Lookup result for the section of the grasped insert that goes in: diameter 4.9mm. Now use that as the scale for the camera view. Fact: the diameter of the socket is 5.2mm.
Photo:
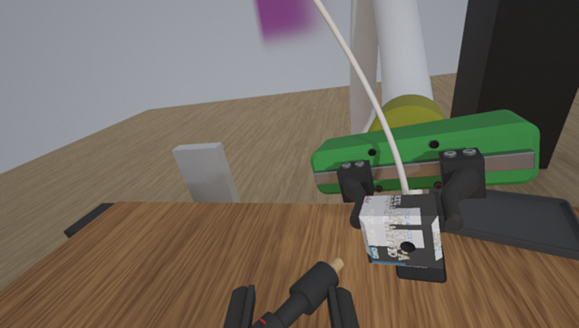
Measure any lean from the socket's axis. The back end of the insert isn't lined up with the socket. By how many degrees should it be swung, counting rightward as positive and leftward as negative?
+19°
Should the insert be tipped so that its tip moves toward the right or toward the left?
Its tip should move toward the left.
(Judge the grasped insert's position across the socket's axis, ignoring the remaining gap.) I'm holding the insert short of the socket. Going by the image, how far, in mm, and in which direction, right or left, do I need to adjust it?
23 mm, right
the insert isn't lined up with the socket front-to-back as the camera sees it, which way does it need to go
forward, toward the camera
